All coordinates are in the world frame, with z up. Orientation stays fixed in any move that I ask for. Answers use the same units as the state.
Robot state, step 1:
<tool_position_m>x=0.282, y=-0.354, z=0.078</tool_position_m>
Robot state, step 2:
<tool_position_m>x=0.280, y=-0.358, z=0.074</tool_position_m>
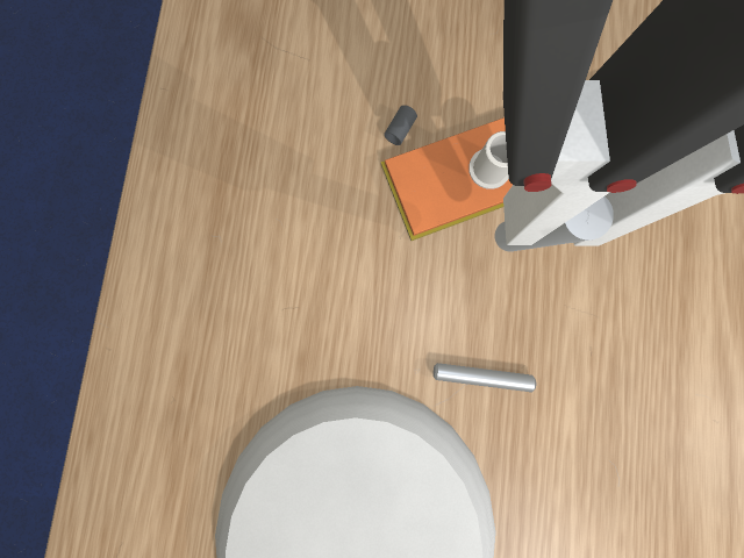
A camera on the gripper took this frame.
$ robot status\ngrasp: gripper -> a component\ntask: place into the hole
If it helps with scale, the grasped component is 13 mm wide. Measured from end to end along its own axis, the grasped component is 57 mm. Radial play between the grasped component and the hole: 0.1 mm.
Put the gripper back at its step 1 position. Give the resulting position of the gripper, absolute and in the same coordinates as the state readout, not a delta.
x=0.282, y=-0.354, z=0.078
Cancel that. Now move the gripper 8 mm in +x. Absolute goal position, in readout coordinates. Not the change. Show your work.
Now at x=0.280, y=-0.358, z=0.074
Move by x=0.008, y=0.000, z=0.000
x: 0.280 + 0.008 = 0.288
y: -0.358 + 0.000 = -0.358
z: 0.074 + 0.000 = 0.074
Answer: x=0.288, y=-0.358, z=0.074
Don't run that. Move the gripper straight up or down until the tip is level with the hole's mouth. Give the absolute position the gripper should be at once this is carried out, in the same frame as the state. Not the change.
x=0.280, y=-0.358, z=0.066
